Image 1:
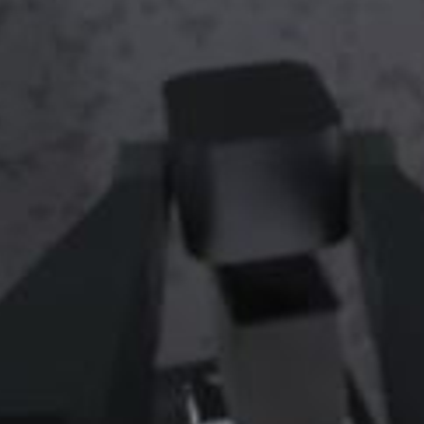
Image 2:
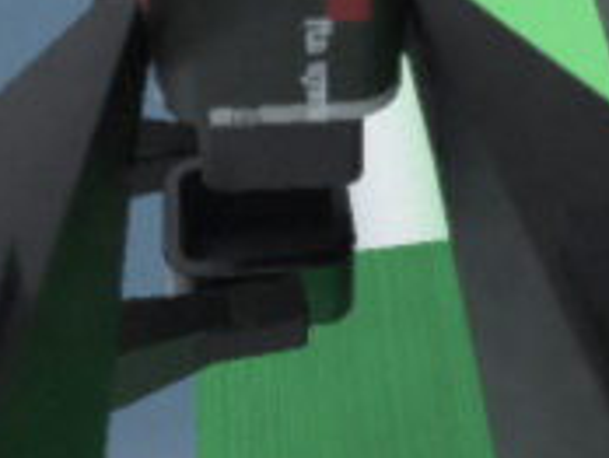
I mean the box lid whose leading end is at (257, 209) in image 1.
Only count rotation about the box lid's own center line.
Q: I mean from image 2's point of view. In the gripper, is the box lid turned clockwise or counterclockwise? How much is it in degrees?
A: 7° clockwise
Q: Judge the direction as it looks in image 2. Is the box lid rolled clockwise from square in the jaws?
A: yes
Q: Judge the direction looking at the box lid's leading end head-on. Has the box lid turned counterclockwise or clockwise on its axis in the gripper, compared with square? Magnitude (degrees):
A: 7° clockwise
